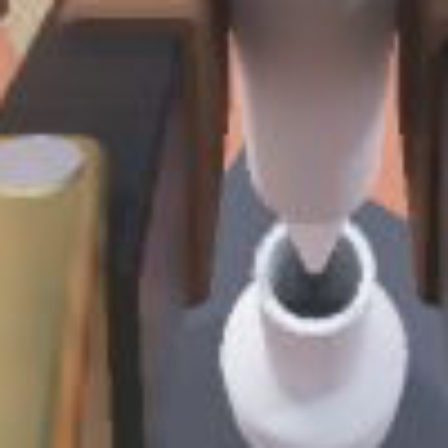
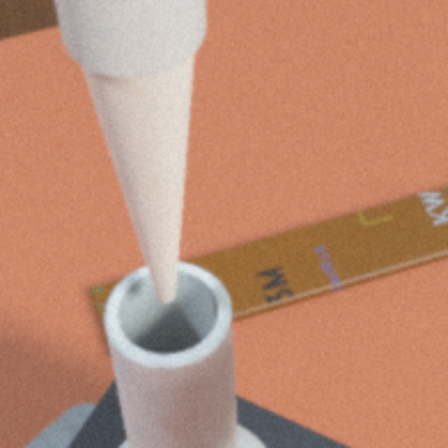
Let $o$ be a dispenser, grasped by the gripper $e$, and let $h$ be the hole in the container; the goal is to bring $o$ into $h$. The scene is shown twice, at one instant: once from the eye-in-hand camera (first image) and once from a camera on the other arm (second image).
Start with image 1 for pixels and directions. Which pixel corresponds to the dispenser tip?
(314, 264)
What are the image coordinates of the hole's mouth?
(314, 271)
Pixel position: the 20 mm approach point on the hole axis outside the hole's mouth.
(314, 228)
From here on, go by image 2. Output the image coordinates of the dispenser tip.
(166, 295)
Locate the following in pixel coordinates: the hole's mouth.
(167, 311)
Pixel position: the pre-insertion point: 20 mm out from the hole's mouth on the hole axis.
(155, 206)
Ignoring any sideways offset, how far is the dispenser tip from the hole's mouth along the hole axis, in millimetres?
3.4 mm
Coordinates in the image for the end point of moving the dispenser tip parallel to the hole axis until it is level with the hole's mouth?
(168, 311)
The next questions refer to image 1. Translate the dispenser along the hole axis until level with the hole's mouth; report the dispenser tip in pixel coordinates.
(314, 271)
